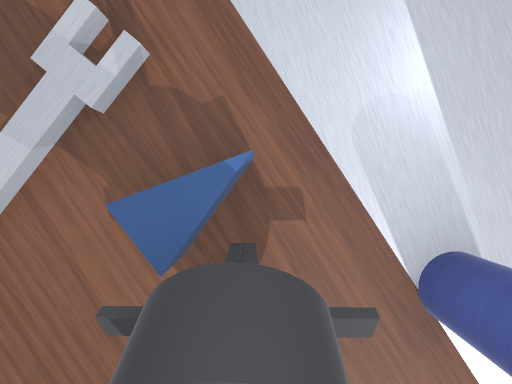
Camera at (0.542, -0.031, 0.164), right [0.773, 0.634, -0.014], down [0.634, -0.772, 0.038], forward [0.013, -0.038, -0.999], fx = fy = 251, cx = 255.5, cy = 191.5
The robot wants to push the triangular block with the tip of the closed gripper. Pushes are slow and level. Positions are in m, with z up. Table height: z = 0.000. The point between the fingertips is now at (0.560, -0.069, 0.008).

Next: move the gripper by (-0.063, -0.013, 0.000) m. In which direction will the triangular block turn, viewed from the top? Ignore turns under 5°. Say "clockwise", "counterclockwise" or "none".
clockwise

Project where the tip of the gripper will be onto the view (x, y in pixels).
(152, 200)

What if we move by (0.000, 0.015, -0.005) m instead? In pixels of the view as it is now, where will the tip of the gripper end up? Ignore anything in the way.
(258, 227)
